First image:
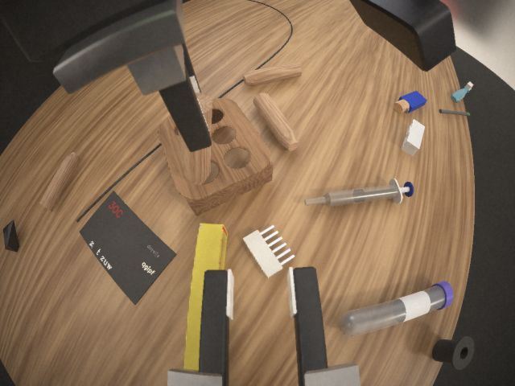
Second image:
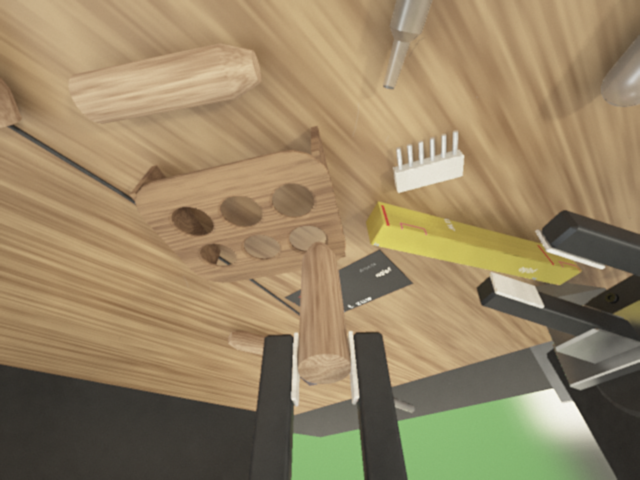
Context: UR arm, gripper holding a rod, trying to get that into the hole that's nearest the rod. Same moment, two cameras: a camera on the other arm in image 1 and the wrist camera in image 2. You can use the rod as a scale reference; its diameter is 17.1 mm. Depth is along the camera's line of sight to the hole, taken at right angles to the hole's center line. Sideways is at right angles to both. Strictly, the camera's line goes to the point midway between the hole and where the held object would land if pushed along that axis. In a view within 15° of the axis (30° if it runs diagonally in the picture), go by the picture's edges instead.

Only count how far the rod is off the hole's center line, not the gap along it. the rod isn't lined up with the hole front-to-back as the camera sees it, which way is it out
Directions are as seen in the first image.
forward, toward the camera
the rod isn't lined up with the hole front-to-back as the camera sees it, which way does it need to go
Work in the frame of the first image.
back, away from the camera
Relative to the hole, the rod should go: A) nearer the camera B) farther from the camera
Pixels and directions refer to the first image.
B
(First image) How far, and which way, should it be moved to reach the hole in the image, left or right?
6.6 mm right
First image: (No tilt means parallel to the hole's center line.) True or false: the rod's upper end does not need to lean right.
true
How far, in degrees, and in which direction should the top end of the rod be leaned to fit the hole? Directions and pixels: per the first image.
11° to the left
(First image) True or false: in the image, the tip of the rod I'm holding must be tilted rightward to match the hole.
True
